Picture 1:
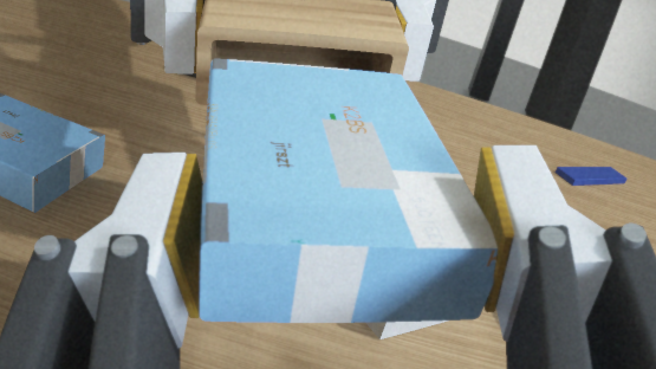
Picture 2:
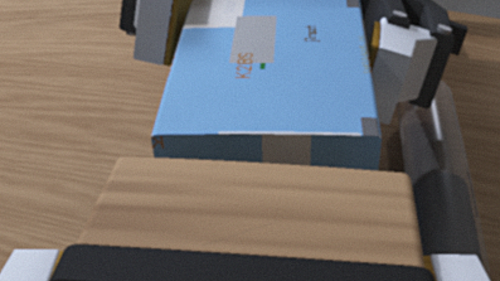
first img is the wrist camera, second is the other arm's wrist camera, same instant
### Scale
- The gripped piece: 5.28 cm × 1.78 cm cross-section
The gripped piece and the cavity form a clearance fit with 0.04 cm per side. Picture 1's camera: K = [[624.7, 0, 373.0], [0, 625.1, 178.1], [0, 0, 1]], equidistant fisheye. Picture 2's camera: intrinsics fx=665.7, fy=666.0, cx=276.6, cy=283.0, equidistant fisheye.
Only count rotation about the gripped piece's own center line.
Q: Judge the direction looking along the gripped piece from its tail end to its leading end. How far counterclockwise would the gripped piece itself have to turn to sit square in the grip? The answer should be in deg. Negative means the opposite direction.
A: 11.1
